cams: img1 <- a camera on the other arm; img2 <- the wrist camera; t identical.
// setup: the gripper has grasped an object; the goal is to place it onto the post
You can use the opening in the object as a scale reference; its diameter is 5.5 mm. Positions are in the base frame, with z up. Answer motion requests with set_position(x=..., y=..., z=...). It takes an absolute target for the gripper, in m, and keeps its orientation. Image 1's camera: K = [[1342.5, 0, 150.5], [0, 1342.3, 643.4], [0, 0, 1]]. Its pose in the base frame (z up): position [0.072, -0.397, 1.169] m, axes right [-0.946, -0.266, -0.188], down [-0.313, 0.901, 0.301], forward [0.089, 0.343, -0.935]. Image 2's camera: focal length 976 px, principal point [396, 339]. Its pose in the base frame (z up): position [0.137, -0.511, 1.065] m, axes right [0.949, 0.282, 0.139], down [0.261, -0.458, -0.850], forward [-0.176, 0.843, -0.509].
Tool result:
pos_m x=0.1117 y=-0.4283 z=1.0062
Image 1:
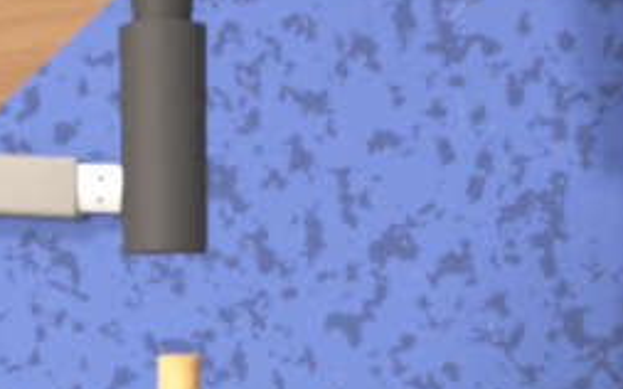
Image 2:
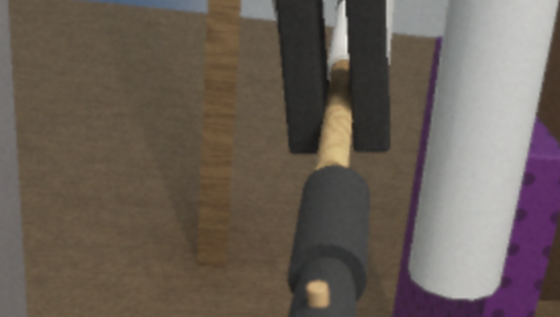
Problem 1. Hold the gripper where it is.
set_position(x=0.1117, y=-0.4283, z=1.0062)
